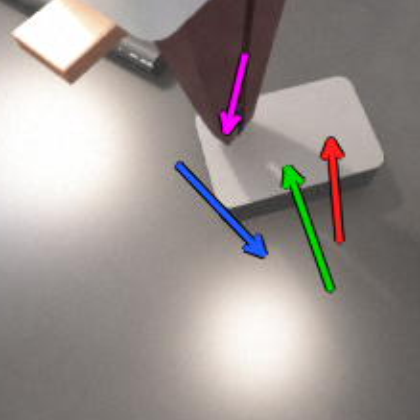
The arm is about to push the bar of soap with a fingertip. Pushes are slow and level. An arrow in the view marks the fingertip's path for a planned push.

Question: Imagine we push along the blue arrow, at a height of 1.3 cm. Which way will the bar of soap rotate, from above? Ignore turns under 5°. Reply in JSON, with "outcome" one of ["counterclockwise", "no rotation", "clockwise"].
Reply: {"outcome": "counterclockwise"}
